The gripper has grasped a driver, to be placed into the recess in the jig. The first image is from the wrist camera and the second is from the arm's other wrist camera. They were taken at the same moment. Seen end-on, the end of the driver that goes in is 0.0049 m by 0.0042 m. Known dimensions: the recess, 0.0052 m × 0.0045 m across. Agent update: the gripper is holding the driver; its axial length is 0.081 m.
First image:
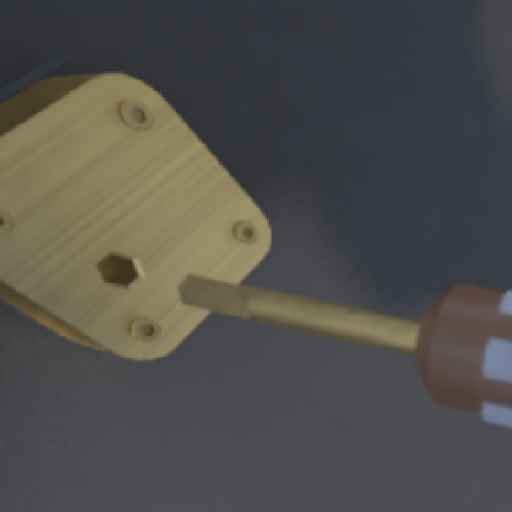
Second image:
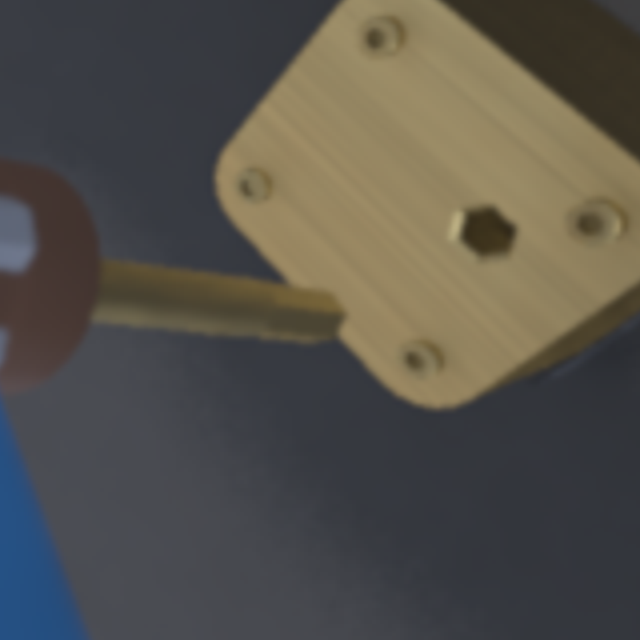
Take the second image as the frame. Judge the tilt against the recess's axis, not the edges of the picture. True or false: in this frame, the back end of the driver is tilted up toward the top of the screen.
True
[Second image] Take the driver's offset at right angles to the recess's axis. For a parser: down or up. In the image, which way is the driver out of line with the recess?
down
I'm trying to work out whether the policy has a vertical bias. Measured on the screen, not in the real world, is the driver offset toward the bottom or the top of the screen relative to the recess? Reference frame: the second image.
Bottom
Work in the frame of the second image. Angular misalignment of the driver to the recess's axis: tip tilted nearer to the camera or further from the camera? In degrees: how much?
further, 13°
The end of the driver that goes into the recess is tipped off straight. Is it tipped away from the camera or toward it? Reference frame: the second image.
away
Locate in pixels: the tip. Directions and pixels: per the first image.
(190, 290)
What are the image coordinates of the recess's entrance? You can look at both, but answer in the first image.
(121, 271)
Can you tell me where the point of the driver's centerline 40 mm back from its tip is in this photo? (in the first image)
(470, 350)
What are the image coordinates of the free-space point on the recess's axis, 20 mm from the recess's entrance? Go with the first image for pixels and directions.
(198, 286)
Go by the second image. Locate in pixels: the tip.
(321, 317)
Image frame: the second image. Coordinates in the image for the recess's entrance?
(482, 234)
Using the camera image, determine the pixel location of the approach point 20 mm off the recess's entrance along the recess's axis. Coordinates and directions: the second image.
(330, 289)
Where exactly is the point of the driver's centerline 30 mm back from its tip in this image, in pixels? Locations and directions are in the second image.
(77, 287)
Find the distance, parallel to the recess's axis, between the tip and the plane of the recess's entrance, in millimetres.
21.9 mm
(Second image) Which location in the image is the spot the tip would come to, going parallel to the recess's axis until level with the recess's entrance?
(487, 255)
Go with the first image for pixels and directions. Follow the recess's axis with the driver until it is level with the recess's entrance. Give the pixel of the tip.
(105, 273)
